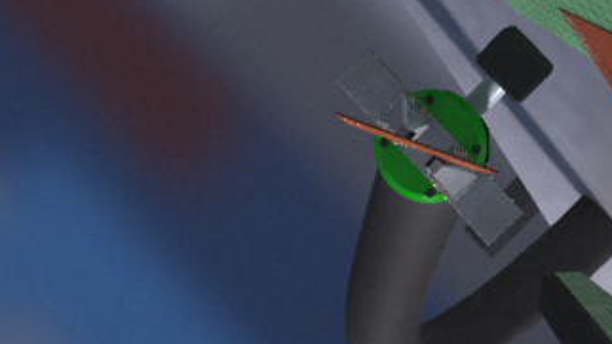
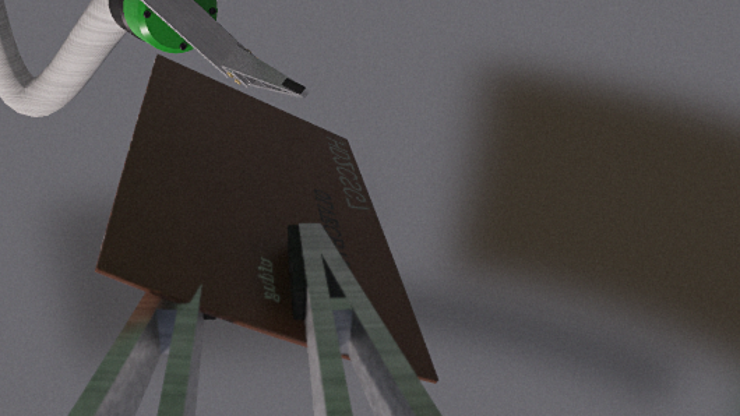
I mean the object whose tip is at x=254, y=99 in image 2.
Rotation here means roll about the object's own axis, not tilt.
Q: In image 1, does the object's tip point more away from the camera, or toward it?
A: toward
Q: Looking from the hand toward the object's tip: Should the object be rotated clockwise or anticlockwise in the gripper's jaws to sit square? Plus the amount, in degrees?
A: anticlockwise, 27°
